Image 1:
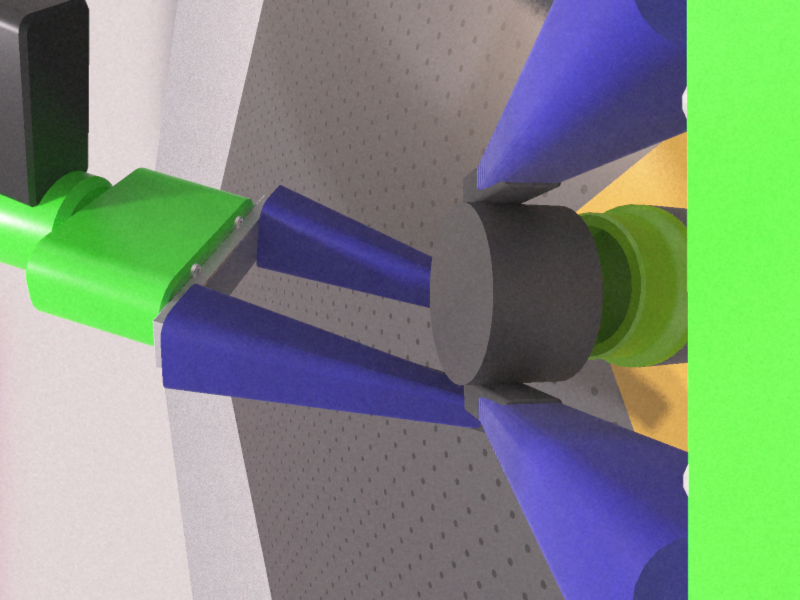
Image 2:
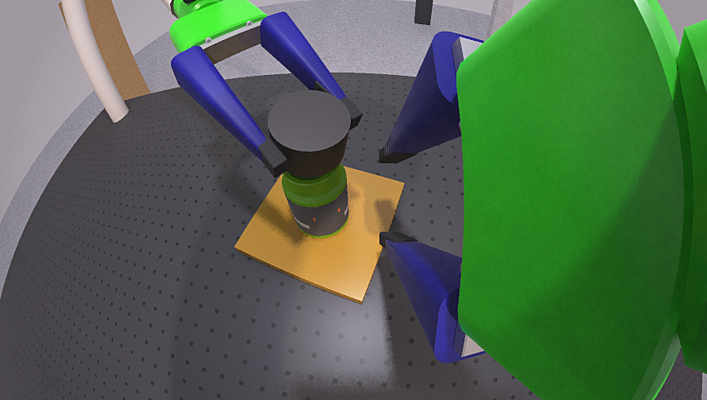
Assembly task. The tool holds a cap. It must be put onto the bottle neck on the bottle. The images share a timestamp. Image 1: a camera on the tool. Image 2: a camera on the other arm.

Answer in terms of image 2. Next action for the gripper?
Tilt the cap's tail end 6.5° left and 12.9° to the far side, pivoting on its leading end. Move the cap 1 mm left and 2 mm to the near side. Then guide it straight on.
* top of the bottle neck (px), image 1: [583, 286]
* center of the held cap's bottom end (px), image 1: [554, 293]
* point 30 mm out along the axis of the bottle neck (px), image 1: [495, 286]
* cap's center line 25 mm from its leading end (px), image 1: [465, 293]
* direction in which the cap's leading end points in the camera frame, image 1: [0.97, 0.00, 0.25]
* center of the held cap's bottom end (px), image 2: [309, 146]
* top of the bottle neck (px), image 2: [310, 161]
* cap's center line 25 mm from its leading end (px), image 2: [309, 120]
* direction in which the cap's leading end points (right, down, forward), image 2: [-0.15, 0.41, 0.90]
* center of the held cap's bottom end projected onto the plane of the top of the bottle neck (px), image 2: [311, 158]
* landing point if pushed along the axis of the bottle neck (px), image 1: [586, 293]
